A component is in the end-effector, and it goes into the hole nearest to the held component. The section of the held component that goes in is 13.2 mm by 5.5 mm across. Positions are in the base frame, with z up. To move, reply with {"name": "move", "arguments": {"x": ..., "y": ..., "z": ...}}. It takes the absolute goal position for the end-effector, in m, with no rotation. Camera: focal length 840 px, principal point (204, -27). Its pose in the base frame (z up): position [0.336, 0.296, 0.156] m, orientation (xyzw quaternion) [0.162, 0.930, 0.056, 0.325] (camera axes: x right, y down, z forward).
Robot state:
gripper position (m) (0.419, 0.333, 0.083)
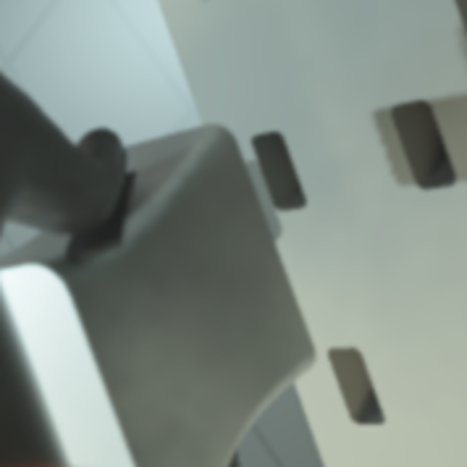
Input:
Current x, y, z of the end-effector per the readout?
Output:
(0.419, 0.333, 0.083)

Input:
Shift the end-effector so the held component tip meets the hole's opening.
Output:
{"name": "move", "arguments": {"x": 0.426, "y": 0.334, "z": 0.066}}
